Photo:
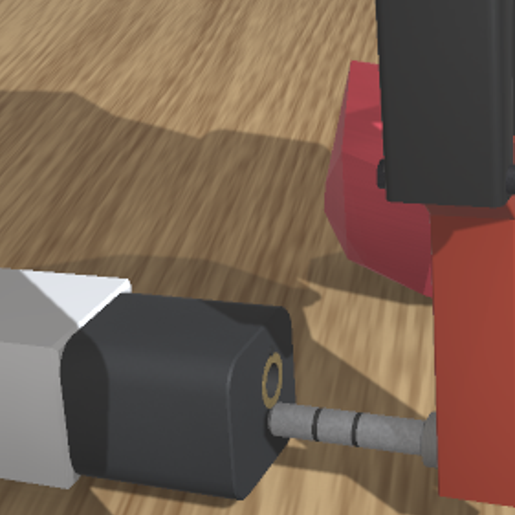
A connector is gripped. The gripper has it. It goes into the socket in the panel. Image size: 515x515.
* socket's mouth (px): [272, 380]
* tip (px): [272, 418]
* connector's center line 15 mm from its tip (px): [348, 428]
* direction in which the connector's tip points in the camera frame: [-0.86, -0.10, 0.50]
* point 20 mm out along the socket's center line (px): [375, 392]
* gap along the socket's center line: 1.3 mm
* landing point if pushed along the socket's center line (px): [265, 417]
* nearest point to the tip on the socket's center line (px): [278, 381]
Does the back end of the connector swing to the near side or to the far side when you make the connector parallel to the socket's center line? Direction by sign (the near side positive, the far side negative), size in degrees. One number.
-1
